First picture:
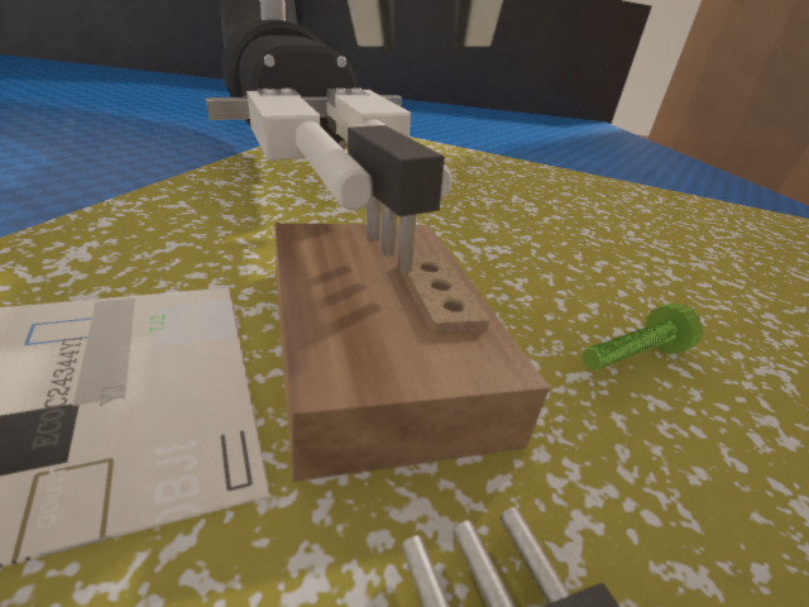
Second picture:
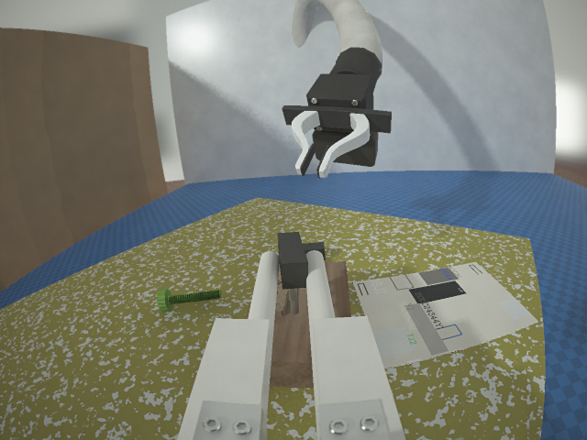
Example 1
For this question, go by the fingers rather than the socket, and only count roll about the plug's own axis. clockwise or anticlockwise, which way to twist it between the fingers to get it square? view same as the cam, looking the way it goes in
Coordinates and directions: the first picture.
clockwise

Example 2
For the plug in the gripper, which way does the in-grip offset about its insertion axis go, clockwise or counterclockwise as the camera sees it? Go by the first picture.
counterclockwise

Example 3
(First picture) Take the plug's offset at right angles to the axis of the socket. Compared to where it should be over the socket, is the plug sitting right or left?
left

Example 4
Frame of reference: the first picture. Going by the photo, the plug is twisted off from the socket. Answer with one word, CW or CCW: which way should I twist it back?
CW

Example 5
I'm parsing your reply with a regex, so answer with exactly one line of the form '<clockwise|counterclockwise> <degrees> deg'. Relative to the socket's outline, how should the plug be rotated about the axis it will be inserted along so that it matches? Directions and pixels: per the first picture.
clockwise 12.5 deg

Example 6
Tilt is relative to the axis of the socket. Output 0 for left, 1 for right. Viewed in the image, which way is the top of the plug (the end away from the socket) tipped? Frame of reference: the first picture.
0

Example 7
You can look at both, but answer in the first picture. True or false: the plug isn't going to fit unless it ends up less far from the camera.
True
